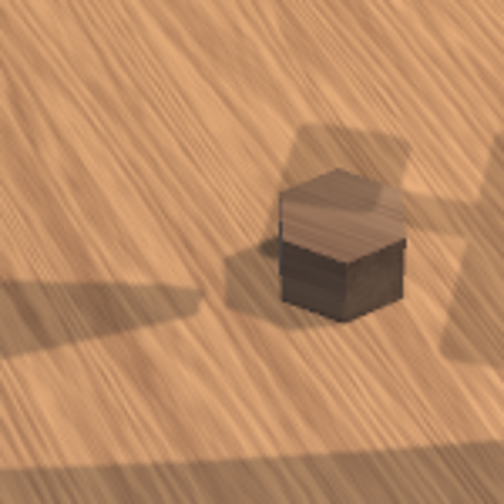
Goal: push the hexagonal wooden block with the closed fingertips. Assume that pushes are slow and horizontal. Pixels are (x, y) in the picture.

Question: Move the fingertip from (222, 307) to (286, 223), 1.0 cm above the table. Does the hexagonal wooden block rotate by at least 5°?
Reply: Yes
